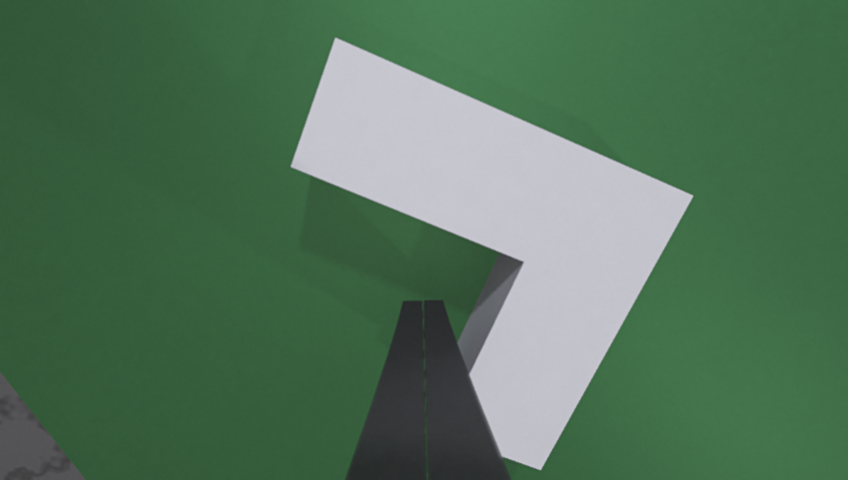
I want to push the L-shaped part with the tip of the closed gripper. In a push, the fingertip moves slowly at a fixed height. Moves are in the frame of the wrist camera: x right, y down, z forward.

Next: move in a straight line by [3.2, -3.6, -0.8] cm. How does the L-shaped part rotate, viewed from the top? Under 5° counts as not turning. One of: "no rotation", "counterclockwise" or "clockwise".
no rotation
